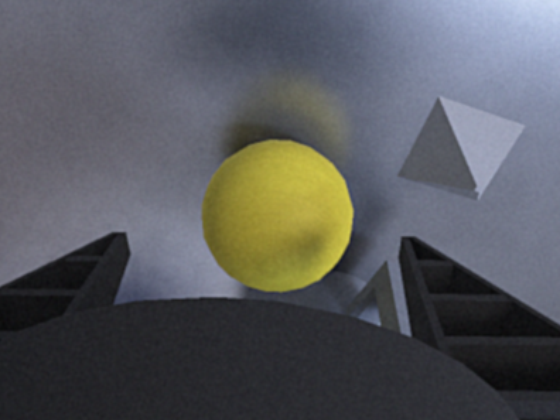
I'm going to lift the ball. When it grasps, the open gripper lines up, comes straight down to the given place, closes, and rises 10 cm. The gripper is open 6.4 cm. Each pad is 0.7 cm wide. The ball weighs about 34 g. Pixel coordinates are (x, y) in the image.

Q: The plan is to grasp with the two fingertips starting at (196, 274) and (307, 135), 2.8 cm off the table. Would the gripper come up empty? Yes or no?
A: No
